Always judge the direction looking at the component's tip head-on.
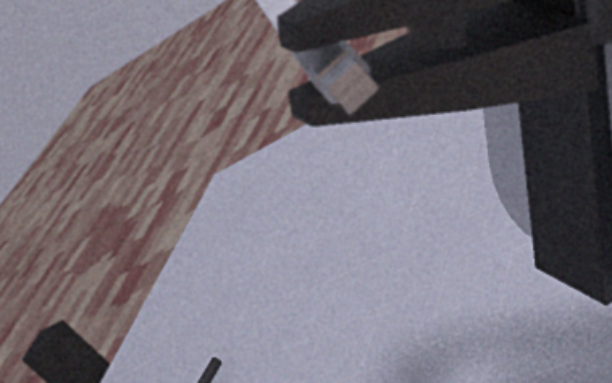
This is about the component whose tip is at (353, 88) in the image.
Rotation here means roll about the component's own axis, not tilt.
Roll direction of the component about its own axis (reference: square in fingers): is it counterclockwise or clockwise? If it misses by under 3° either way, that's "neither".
counterclockwise
